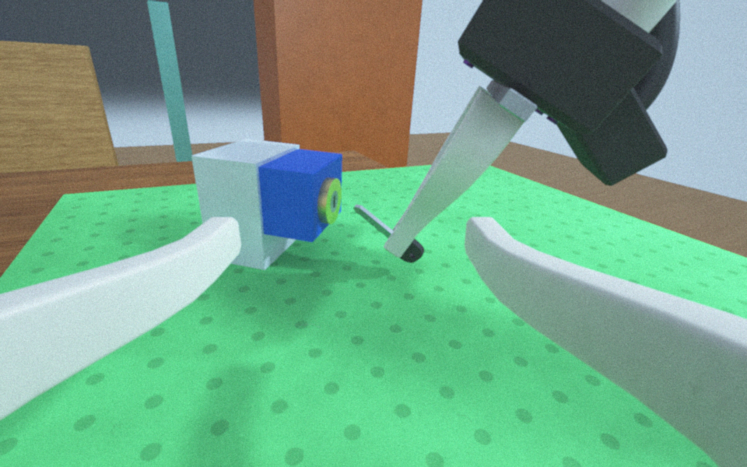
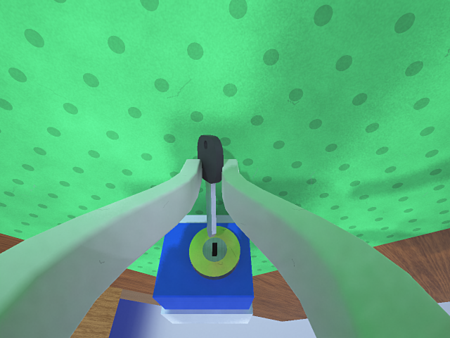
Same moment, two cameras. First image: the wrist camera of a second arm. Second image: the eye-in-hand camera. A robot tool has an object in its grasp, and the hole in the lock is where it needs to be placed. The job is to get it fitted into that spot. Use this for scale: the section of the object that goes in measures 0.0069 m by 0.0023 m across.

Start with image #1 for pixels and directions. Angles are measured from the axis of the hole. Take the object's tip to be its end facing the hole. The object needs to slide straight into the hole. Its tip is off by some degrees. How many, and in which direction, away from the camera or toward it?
14 degrees, toward the camera.
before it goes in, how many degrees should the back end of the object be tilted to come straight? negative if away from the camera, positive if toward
+14°
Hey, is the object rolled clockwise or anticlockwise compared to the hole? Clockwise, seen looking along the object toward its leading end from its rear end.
Anticlockwise
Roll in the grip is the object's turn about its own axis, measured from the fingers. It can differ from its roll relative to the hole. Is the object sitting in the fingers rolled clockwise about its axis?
No
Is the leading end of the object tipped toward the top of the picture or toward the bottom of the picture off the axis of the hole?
Up
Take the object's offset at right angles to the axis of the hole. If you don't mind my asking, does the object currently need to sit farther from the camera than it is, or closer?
closer
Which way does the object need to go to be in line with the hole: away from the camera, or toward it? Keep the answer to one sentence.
It needs to go toward the camera.
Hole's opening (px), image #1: (334, 201)
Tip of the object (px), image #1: (354, 206)
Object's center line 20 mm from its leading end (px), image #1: (381, 227)
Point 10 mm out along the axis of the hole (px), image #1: (350, 203)
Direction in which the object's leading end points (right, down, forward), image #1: [-0.78, -0.63, -0.08]
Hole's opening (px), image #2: (214, 249)
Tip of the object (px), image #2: (211, 236)
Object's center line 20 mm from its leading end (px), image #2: (210, 197)
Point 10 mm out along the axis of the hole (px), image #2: (214, 241)
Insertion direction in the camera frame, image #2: [0.00, 0.67, 0.74]
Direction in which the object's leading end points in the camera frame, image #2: [0.00, 0.97, 0.24]
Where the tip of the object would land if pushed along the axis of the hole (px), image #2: (212, 246)
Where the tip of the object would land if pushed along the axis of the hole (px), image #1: (335, 203)
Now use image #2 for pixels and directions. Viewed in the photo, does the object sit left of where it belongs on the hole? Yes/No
Yes
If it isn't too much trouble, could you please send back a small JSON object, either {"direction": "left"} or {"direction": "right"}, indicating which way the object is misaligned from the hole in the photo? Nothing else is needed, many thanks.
{"direction": "left"}
